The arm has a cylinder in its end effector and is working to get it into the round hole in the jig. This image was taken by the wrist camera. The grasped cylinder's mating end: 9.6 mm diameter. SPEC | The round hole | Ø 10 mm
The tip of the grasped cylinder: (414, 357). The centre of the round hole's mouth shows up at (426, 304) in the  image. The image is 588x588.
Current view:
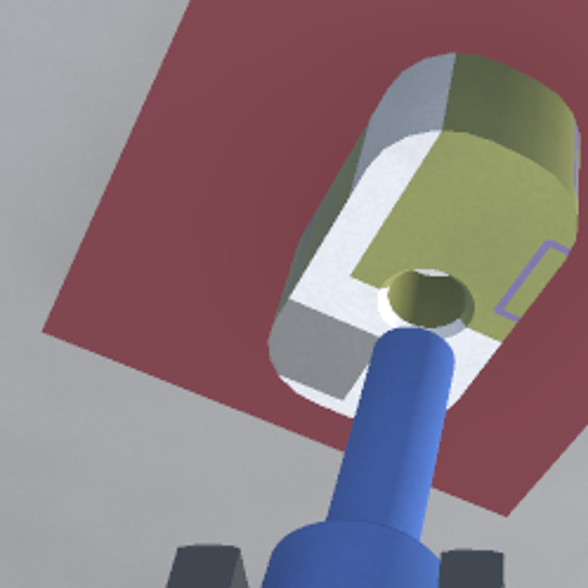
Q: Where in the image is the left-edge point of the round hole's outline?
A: (386, 298)

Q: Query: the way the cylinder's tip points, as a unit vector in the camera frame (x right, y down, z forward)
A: [0.10, -0.57, 0.81]

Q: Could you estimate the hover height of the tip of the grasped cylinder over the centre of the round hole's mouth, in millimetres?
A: 12.3

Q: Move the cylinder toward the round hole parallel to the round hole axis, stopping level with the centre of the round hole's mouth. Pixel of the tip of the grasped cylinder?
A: (426, 286)

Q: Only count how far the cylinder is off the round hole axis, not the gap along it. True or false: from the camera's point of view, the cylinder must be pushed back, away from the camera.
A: True

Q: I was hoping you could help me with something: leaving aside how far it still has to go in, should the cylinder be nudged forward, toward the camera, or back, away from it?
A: back

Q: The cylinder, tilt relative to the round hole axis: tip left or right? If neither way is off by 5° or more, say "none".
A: none

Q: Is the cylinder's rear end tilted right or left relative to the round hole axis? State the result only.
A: left

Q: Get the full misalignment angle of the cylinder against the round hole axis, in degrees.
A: 3

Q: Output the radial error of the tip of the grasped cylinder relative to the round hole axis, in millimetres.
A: 3.0
